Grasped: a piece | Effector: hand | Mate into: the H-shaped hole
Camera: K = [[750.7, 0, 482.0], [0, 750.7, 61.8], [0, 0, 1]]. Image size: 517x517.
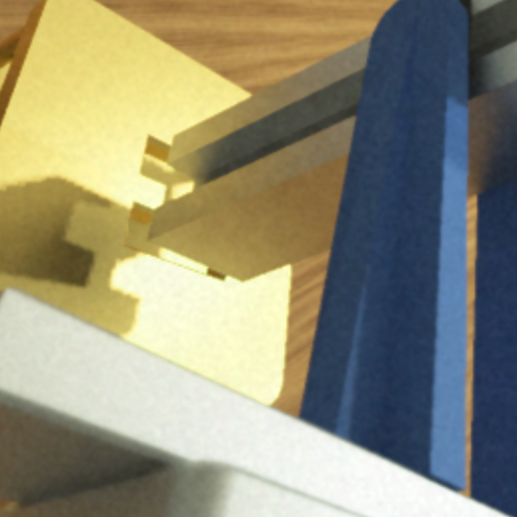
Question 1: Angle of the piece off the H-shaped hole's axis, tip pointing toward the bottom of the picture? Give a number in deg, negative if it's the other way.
0
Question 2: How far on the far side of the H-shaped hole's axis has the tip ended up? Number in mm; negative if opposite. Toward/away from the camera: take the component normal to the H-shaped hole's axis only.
-11.0
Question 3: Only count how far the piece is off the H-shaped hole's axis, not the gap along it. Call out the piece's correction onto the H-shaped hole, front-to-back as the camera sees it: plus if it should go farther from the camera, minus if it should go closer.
+11.0 mm
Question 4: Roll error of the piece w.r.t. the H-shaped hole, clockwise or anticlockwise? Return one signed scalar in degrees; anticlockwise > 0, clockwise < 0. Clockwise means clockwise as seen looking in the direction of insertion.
-3
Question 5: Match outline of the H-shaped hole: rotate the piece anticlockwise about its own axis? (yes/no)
Yes
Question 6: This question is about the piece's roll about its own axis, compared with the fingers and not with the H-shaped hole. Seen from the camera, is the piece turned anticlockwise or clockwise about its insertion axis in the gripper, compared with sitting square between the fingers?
Anticlockwise
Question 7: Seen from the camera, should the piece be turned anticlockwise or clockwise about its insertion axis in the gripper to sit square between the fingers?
Clockwise
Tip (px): (208, 209)
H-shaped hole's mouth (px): (186, 208)
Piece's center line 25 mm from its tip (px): (297, 169)
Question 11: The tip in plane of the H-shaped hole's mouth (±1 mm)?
No
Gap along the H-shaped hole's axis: 16.8 mm
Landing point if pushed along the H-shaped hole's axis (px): (153, 233)
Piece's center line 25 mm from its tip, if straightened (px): (297, 169)
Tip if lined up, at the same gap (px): (239, 185)
